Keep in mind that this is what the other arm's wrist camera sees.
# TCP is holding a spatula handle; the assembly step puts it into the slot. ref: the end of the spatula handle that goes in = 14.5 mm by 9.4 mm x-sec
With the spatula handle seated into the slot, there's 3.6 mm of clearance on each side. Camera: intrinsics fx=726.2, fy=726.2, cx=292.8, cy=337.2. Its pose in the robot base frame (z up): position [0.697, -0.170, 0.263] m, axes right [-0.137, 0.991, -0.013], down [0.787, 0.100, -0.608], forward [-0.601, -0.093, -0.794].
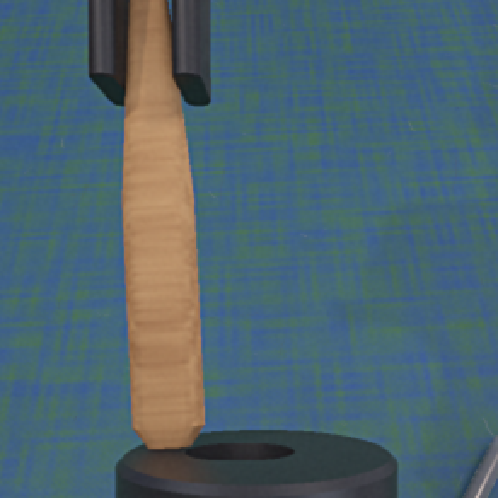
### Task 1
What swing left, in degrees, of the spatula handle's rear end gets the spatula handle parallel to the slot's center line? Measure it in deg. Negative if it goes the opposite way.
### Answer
-2

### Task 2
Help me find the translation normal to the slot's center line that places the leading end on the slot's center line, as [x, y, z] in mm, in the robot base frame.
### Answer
[-0.2, 14.4, 1.9]

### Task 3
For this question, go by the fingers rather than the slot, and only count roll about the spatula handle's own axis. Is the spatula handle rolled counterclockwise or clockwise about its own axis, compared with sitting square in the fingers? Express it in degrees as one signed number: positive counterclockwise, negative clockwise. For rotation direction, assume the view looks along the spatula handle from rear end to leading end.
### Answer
0

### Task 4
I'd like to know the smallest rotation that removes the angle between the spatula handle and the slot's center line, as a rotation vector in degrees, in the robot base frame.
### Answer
[-3, 4, -2]

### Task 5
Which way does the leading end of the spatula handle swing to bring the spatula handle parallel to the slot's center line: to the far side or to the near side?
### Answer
far side

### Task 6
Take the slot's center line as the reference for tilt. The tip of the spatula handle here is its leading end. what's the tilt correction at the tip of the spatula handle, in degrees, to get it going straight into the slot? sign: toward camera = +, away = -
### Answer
-5°

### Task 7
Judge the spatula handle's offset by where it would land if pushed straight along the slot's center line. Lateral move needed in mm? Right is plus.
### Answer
13.8 mm

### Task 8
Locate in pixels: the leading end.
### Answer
(169, 446)

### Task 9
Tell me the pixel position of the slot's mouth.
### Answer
(240, 451)

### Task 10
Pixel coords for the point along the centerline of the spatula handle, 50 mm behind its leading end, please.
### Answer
(158, 198)

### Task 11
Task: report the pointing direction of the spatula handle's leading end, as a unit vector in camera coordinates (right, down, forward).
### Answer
[0.05, 1.00, -0.03]

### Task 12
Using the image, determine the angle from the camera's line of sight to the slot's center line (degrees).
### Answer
78°

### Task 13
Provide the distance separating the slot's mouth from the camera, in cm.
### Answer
14.5 cm

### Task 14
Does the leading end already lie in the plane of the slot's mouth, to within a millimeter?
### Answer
yes

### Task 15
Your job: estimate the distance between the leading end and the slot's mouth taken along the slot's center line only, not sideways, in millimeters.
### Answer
0.5 mm

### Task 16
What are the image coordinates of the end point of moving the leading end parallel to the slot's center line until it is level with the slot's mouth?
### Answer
(169, 448)

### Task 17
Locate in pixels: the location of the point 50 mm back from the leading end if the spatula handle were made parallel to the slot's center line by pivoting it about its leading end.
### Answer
(167, 194)
